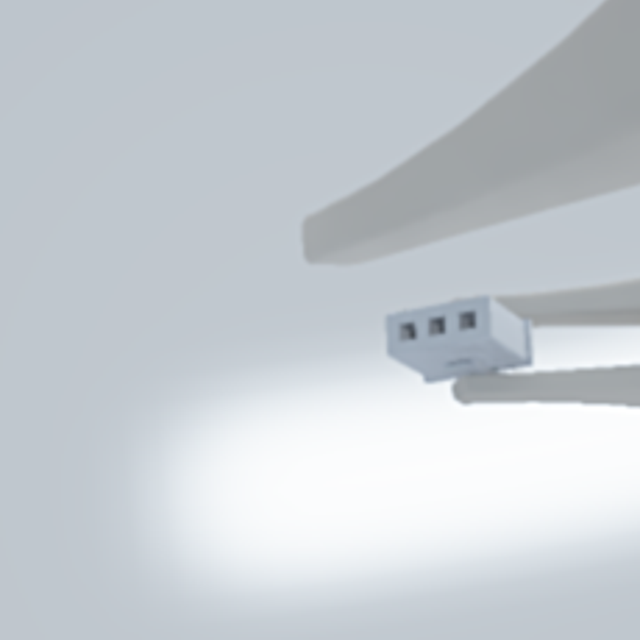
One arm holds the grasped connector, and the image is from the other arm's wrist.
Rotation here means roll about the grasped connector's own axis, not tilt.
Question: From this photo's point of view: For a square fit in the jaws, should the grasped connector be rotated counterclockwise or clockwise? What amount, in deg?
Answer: 8 degrees counterclockwise
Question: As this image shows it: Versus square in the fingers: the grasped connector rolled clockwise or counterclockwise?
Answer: clockwise
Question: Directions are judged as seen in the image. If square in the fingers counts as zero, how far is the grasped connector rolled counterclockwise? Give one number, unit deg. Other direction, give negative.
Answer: -8
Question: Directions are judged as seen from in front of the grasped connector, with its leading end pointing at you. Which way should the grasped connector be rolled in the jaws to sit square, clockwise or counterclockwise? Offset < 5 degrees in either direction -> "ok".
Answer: counterclockwise
